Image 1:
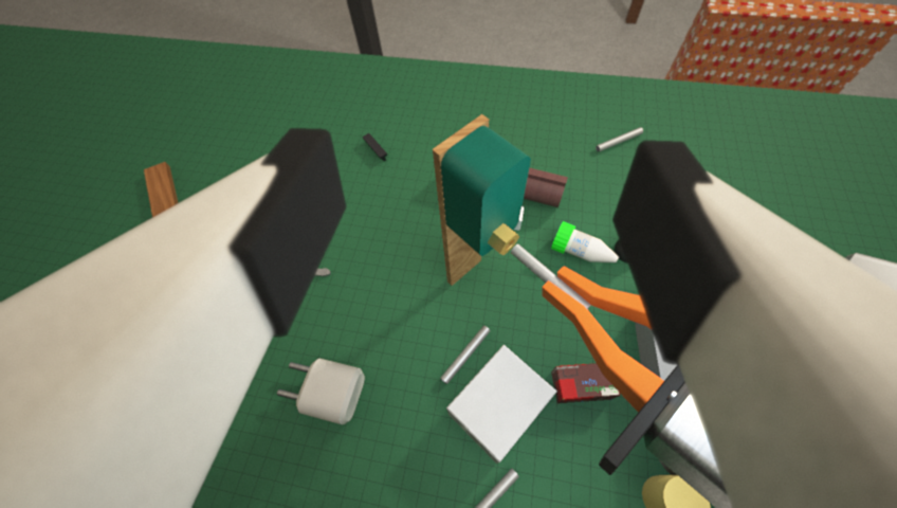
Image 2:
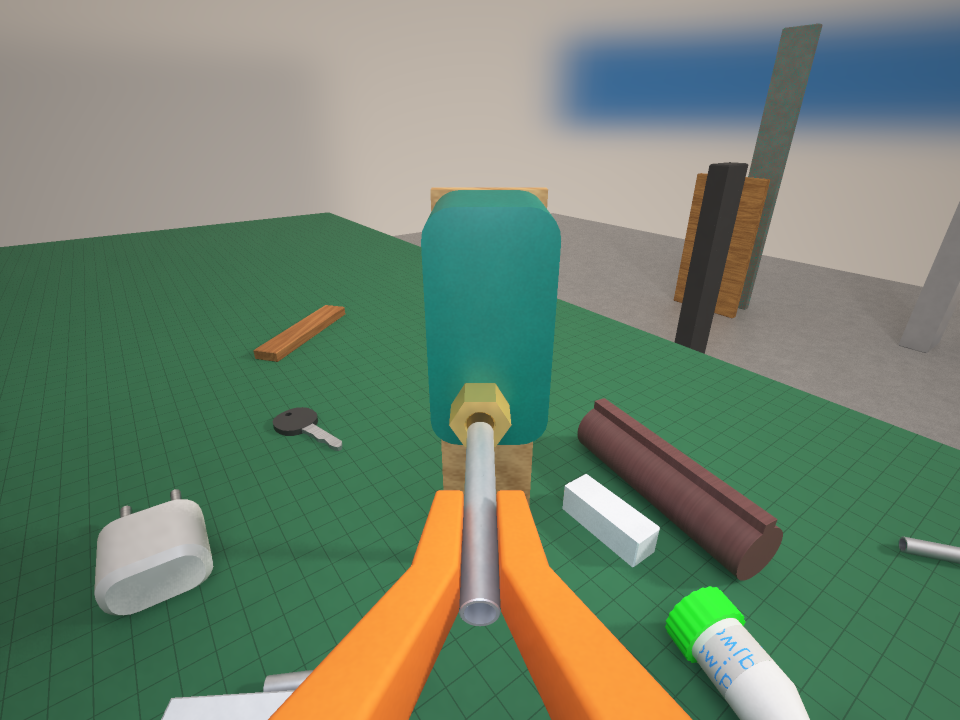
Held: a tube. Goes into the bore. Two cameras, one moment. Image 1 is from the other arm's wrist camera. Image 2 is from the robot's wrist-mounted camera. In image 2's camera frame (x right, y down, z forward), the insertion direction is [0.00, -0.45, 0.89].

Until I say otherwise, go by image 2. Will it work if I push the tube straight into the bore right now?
Yes. It's lined up and straight, so push it straight in.

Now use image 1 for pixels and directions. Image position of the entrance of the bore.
(509, 245)

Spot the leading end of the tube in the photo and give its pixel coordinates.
(514, 248)

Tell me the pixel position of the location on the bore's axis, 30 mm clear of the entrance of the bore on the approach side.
(551, 280)

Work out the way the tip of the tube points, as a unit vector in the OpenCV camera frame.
[-0.67, -0.63, 0.38]

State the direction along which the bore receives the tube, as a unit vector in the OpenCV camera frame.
[-0.68, -0.63, 0.38]

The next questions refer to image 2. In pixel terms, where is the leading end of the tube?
(480, 432)

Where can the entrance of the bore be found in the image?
(480, 425)

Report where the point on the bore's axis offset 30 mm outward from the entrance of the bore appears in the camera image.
(480, 509)

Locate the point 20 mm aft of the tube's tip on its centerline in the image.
(480, 487)

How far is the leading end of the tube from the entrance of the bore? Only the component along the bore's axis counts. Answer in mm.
4 mm

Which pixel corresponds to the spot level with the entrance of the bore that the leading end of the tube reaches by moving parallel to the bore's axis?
(480, 424)

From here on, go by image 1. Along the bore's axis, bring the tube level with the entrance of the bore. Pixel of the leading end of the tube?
(509, 244)
